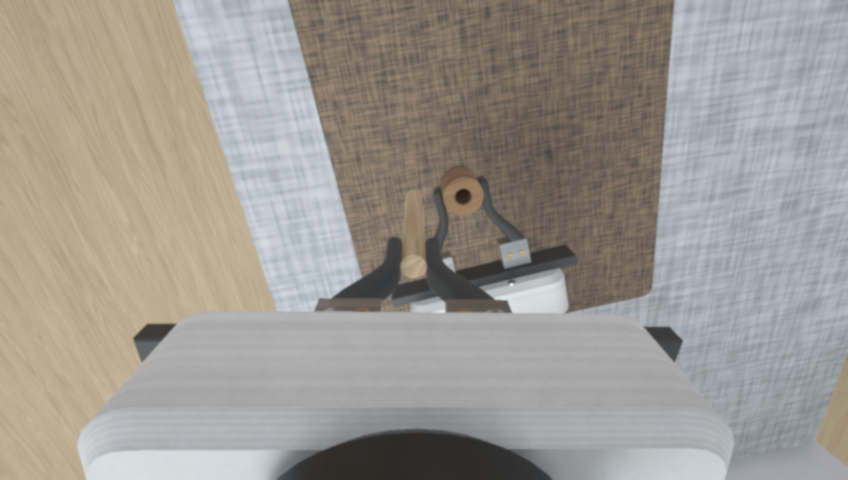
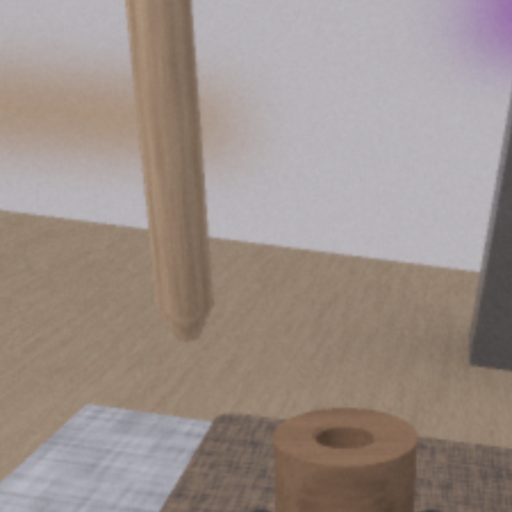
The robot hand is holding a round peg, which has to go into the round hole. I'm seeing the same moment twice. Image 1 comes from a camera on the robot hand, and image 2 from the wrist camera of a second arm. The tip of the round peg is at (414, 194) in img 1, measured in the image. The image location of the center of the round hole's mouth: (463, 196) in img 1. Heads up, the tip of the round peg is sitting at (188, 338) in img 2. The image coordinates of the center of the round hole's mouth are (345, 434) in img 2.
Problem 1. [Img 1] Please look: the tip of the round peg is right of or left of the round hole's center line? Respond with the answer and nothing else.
Left

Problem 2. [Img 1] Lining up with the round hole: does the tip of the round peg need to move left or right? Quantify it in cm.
Right, 2.58 cm

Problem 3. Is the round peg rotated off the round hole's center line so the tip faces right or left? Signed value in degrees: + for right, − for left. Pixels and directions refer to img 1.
0

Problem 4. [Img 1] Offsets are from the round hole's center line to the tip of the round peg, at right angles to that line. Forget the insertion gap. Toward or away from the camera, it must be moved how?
Away from the camera

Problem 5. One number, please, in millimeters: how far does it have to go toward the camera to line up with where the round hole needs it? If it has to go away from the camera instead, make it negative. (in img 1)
-10.5 mm
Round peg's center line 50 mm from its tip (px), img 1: (413, 233)
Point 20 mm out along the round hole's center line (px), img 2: (345, 307)
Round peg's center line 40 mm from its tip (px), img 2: (163, 57)
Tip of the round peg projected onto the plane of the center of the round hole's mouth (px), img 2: (193, 405)
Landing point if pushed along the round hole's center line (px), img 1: (414, 188)
